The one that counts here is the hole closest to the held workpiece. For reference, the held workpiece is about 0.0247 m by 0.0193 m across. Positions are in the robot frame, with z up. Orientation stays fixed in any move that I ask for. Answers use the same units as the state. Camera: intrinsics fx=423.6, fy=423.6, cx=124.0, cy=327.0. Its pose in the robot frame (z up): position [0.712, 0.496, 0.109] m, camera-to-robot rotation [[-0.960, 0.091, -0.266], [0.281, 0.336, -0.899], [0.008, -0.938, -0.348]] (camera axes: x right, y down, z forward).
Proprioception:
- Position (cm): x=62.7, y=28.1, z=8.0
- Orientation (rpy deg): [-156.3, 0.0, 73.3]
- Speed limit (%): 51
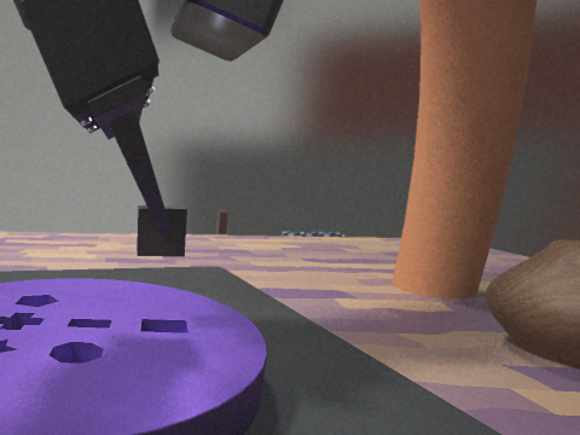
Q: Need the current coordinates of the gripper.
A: x=62.7, y=28.1, z=8.0
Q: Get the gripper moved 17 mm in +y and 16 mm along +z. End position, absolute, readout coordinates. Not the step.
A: x=62.7, y=29.8, z=9.6
